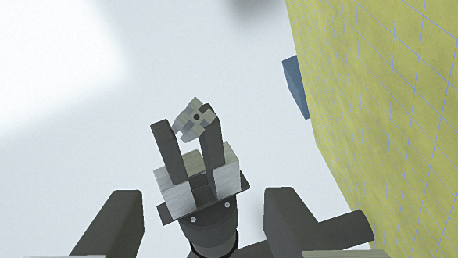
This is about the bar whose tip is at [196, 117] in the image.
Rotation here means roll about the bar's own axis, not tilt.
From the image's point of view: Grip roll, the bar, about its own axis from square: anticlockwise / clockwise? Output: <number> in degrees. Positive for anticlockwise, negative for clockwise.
27.5
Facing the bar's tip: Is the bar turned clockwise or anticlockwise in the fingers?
anticlockwise
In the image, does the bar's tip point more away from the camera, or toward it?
toward
